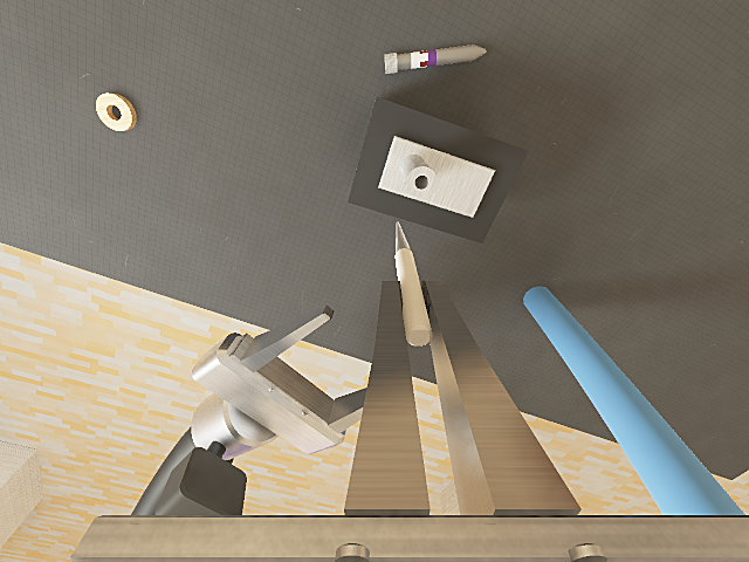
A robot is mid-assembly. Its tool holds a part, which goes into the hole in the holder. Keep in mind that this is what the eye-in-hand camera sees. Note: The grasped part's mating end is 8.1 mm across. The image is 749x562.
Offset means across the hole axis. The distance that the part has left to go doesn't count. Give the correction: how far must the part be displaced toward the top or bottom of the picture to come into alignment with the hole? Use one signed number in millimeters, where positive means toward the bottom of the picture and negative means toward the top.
-13 mm

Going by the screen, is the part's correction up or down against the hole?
The correction is up on the screen.

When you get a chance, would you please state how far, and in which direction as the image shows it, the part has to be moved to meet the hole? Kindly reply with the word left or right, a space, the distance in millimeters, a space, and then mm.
right 19 mm

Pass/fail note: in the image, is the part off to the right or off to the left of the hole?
Off to the left
